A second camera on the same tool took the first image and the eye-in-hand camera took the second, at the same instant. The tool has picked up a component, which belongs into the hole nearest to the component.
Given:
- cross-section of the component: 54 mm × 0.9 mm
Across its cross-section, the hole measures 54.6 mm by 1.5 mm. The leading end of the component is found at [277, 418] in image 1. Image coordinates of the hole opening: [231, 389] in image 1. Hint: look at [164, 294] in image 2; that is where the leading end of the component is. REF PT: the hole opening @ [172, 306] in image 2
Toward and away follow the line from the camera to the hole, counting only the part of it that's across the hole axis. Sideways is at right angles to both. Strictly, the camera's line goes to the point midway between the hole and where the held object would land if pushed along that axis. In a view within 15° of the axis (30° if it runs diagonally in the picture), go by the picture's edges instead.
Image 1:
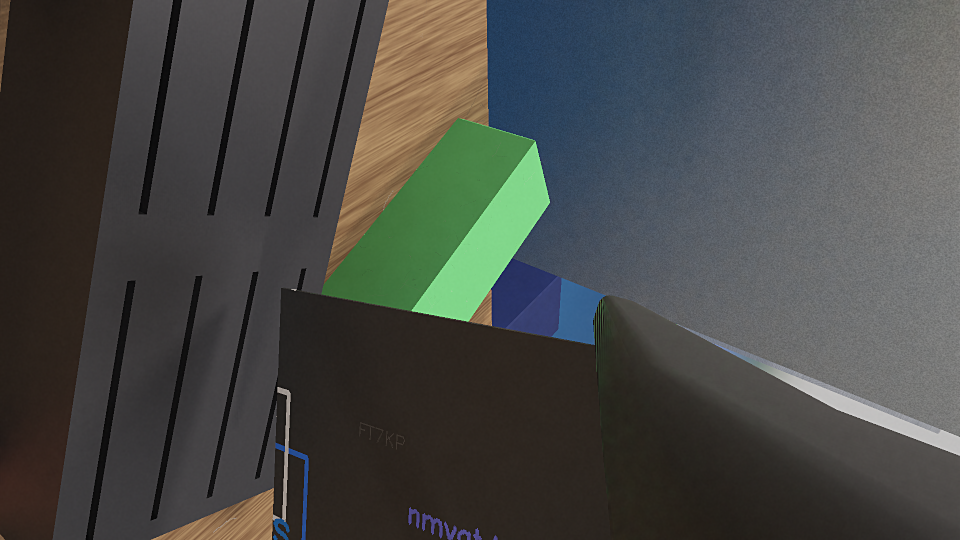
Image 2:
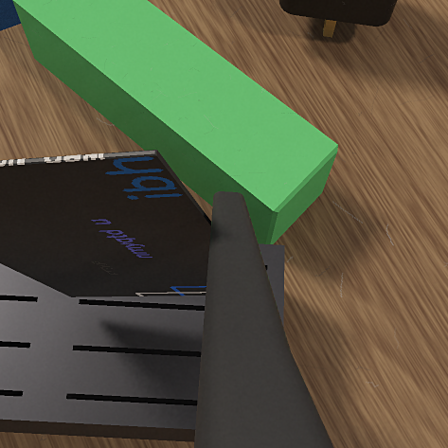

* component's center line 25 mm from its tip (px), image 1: [363, 450]
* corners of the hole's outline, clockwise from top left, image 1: [252, 275], [258, 275], [212, 493], [206, 495]
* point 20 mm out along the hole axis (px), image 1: [294, 430]
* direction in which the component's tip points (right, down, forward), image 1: [-0.80, -0.10, 0.59]
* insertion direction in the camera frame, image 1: [-0.81, -0.34, 0.47]
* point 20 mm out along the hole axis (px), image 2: [169, 284]
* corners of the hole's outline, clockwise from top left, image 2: [82, 299], [263, 308], [263, 314], [81, 304]
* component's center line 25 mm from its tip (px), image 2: [130, 271]
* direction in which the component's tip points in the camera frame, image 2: [0.23, 0.27, 0.93]
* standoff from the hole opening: 16.3 mm
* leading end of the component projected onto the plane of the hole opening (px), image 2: [167, 311]
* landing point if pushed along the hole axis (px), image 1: [226, 385]
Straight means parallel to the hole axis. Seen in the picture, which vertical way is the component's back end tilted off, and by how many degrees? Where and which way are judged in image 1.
Up, 8°
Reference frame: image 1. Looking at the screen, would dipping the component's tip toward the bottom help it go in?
No
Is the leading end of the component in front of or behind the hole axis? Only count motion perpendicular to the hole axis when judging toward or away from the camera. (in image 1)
in front
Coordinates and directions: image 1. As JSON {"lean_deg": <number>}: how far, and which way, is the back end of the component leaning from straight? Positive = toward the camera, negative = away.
{"lean_deg": 13}
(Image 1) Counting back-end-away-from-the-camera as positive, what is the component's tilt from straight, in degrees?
-13 degrees
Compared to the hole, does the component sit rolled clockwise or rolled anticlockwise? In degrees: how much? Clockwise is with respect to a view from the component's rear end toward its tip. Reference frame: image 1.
0 degrees
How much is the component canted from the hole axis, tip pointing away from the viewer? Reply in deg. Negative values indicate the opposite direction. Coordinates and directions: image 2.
+2
